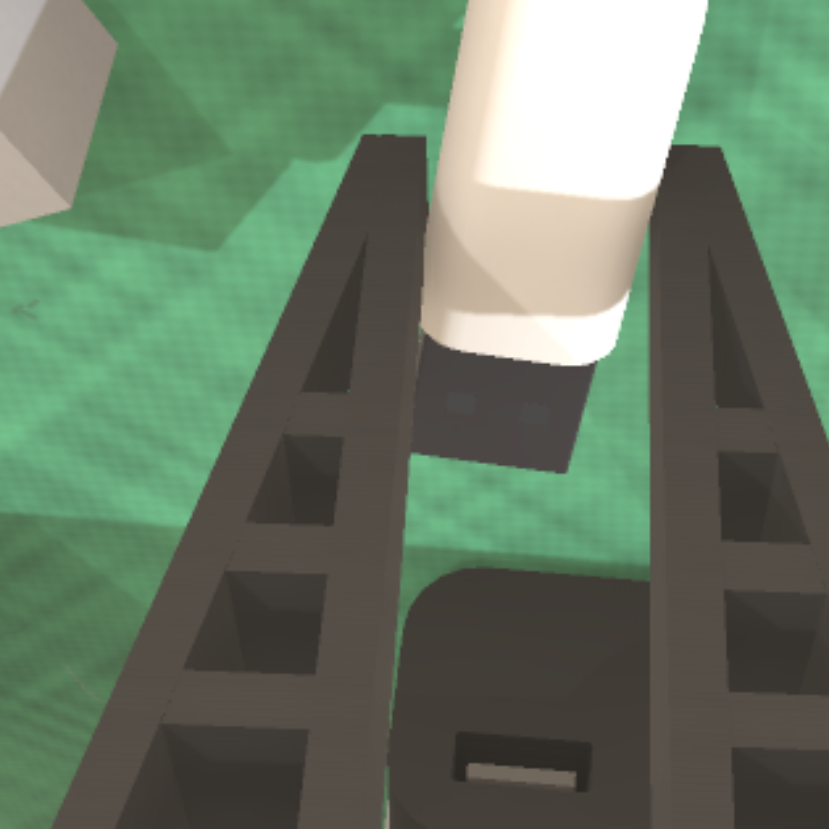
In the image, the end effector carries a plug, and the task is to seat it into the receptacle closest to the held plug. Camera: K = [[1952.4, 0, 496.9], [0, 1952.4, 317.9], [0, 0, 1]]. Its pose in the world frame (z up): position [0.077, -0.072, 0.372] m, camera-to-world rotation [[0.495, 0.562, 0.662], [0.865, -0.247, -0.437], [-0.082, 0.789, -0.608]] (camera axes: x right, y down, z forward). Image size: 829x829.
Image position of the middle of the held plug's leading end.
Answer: (485, 444)
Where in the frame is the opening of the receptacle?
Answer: (522, 761)
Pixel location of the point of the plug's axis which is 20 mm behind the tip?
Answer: (535, 228)
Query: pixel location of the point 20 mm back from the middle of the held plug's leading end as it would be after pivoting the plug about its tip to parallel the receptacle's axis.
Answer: (492, 271)
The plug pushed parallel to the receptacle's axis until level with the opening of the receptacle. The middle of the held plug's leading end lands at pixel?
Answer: (474, 708)
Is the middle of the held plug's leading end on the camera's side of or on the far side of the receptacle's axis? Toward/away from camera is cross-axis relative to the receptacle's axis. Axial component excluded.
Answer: far side
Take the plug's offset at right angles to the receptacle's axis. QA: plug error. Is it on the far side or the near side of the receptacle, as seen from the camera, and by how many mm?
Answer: Far side, 5 mm
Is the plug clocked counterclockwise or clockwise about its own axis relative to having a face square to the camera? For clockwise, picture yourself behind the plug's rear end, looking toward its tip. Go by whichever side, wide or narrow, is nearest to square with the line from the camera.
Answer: counterclockwise
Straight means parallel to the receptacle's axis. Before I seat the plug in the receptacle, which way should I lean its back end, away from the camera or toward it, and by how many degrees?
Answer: Toward the camera, by 13 degrees.
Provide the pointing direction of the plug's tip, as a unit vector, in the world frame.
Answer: [0.76, -0.61, 0.22]
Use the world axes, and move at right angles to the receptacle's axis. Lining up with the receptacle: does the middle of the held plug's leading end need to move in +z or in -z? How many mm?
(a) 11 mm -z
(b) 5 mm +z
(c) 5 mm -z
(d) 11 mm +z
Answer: b
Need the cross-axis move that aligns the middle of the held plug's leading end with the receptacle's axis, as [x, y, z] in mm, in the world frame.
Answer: [2.4, 4.0, 4.7]
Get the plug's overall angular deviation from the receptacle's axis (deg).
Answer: 15
